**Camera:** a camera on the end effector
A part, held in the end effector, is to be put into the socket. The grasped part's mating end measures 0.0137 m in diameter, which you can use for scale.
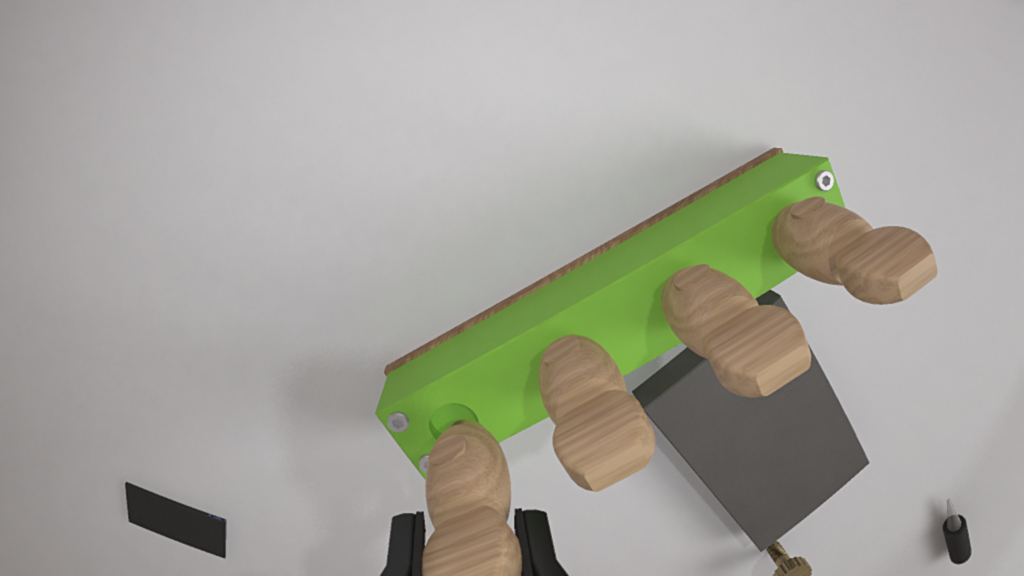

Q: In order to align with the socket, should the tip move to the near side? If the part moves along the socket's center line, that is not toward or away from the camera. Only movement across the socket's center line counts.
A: Yes
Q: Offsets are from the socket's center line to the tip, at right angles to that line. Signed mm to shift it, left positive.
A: 3.9 mm
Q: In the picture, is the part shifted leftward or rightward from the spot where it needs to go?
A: It's shifted rightward.
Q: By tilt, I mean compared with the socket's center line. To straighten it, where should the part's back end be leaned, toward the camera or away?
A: It should be leaned toward the camera.
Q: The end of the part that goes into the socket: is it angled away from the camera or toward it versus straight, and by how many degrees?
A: Toward the camera, 4°
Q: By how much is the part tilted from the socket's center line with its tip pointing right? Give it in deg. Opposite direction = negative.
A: -2
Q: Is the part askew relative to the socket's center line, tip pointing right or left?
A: Left
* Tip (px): (466, 437)
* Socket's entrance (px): (454, 425)
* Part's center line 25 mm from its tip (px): (468, 489)
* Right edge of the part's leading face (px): (487, 437)
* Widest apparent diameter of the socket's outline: 50 px
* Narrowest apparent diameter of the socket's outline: 43 px
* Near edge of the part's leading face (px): (467, 419)
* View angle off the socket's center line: 29°
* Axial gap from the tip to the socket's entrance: 5.9 mm
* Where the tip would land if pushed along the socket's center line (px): (466, 427)
